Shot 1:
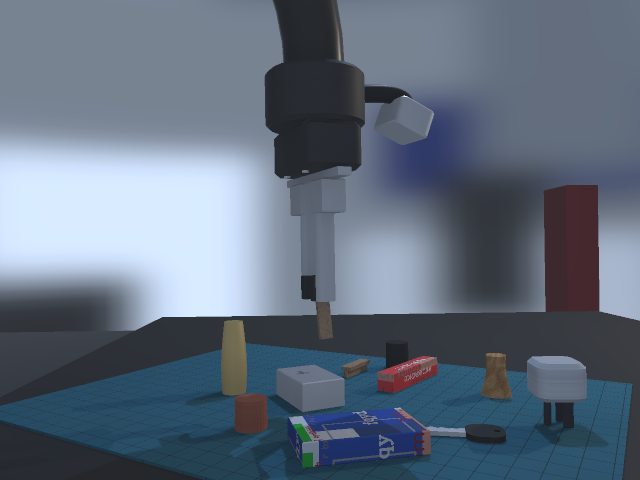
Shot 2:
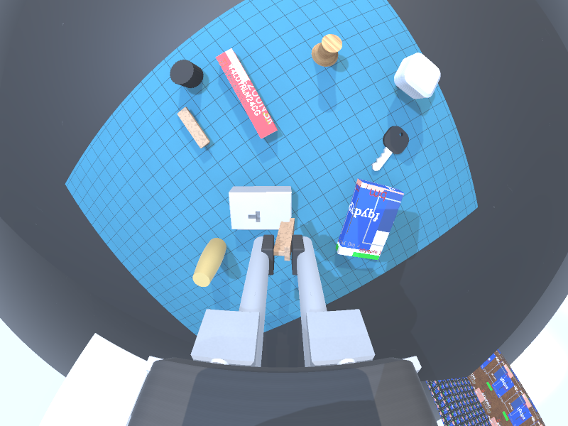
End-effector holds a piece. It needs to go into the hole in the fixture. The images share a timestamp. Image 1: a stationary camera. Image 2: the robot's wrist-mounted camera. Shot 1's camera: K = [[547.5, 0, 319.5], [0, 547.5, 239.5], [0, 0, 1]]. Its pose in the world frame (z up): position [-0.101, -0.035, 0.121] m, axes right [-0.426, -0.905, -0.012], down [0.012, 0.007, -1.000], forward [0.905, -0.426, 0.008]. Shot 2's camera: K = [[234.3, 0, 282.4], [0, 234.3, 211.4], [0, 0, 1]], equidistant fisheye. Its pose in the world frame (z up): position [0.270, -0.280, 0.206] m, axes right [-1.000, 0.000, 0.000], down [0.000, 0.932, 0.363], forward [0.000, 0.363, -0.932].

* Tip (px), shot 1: (324, 338)
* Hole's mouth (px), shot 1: (301, 372)
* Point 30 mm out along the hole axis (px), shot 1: (300, 334)
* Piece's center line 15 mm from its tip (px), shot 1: (322, 318)
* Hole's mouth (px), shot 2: (254, 216)
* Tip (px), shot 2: (287, 223)
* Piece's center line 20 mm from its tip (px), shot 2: (284, 237)
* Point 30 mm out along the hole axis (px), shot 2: (249, 232)
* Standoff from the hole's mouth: 30.2 mm
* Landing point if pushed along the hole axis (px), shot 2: (287, 209)
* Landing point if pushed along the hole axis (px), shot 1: (324, 379)

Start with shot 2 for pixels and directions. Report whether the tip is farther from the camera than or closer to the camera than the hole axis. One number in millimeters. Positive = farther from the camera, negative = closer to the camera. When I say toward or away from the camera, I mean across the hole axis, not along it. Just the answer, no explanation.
-10.9

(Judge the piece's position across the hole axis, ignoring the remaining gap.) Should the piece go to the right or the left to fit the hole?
It should go to the left.

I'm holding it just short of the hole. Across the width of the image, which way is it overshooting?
To the right.

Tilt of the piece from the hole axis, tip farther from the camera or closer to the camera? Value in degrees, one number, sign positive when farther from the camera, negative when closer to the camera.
-3

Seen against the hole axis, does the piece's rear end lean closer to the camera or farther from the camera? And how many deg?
3 degrees farther

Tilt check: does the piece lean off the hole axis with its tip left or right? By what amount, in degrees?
6 degrees right

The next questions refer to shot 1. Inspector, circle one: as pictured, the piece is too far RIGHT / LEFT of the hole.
Right

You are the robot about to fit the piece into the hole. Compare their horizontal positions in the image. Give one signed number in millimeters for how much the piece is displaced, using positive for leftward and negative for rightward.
-17.9 mm
